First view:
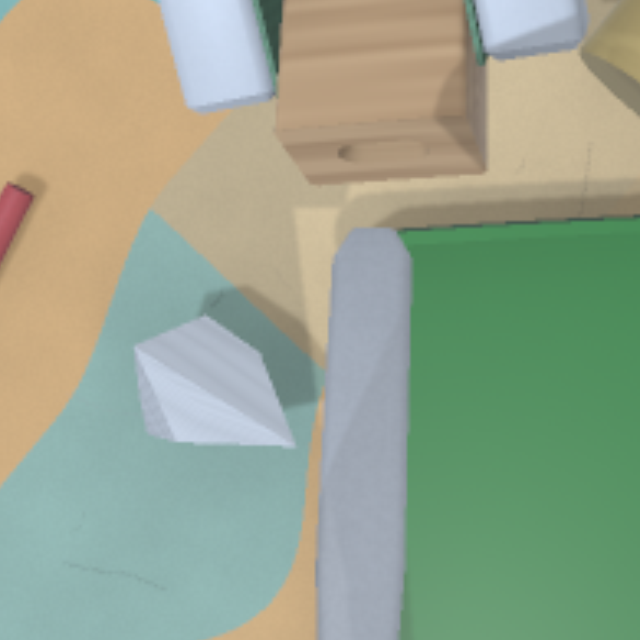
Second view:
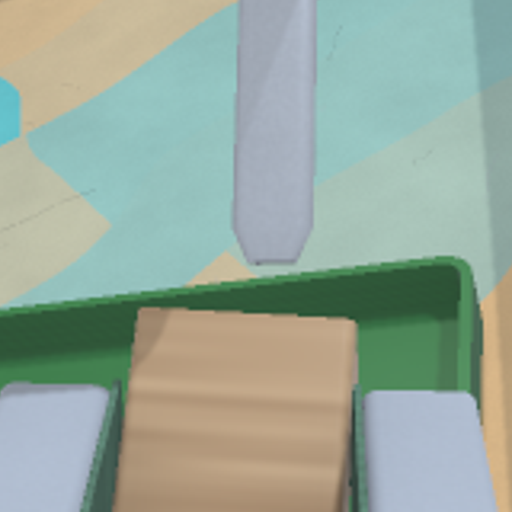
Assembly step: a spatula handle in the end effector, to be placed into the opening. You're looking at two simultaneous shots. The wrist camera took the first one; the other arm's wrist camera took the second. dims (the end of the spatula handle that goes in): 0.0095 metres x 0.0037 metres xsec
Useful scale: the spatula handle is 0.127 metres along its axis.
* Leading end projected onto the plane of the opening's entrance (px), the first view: x=376, y=155
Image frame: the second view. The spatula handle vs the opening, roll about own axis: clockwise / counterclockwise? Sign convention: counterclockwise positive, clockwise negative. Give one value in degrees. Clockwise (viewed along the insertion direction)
-11.7
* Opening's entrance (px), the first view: x=383, y=152
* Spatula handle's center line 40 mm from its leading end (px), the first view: x=361, y=537
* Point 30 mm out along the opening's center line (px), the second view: x=277, y=108
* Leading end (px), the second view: x=271, y=262
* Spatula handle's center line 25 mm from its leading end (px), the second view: x=276, y=51
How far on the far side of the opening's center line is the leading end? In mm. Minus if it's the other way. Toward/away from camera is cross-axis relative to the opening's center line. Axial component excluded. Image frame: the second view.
+0.7
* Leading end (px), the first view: x=373, y=233
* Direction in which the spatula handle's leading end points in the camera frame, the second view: [-0.01, 0.99, -0.15]
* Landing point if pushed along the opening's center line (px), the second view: x=263, y=347
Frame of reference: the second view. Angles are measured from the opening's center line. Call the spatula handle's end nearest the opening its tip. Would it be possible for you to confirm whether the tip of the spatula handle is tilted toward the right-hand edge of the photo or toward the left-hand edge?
It is tilted toward the right-hand edge.
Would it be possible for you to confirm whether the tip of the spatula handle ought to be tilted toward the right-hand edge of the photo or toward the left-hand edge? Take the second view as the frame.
It ought to be tilted toward the left-hand edge.
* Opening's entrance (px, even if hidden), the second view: x=252, y=343
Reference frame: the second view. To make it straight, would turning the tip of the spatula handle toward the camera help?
Yes
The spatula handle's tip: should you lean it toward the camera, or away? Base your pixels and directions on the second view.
toward
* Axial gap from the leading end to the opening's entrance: 10.3 mm
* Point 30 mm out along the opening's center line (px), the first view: x=377, y=390
